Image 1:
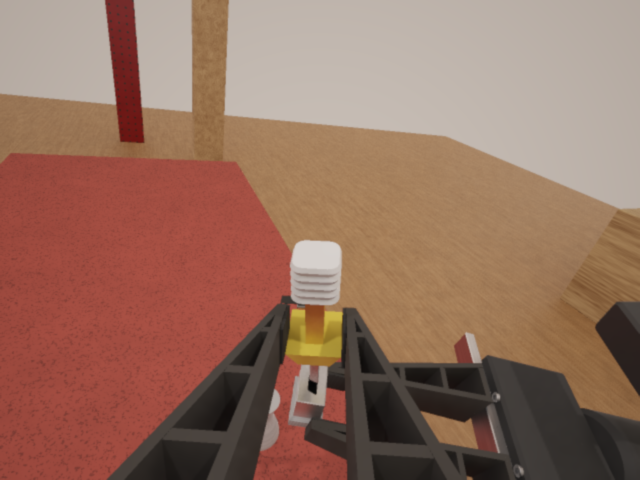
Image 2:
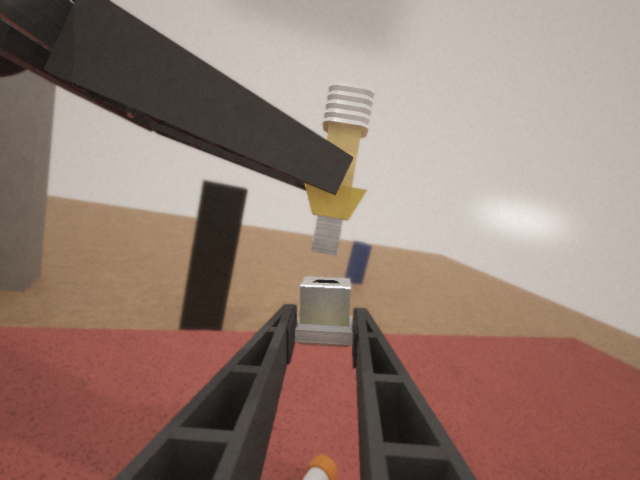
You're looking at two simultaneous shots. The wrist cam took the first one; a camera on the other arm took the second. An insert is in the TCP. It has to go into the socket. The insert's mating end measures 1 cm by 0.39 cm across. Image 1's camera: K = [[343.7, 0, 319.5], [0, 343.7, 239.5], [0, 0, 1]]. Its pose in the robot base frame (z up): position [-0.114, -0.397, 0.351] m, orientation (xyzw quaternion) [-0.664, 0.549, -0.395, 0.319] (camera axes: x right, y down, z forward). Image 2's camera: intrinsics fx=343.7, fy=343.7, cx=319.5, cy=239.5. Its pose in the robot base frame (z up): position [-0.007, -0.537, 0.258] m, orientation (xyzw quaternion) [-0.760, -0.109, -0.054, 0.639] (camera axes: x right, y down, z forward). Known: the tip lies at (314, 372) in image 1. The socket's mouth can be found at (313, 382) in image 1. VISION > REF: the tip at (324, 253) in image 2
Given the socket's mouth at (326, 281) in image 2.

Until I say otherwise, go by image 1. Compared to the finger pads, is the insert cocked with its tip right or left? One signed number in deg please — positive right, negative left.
0
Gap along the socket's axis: 11 mm

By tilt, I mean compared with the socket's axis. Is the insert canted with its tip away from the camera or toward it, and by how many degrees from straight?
Tip toward the camera, 6°

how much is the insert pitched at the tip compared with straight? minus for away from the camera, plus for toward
+6°
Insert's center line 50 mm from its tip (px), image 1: (316, 283)

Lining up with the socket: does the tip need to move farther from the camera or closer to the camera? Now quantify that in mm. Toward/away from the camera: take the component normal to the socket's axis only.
Farther, 1 mm

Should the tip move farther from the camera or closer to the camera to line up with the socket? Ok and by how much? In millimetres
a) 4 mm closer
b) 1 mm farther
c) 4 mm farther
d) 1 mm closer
b
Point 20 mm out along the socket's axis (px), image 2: (327, 230)
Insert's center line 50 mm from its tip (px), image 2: (345, 124)

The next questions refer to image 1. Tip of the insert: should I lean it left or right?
Left.
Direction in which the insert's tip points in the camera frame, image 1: [-0.02, 0.84, 0.54]
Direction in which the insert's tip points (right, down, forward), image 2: [-0.17, 0.99, 0.03]
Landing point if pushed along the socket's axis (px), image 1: (311, 385)
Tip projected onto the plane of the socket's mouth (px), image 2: (323, 280)
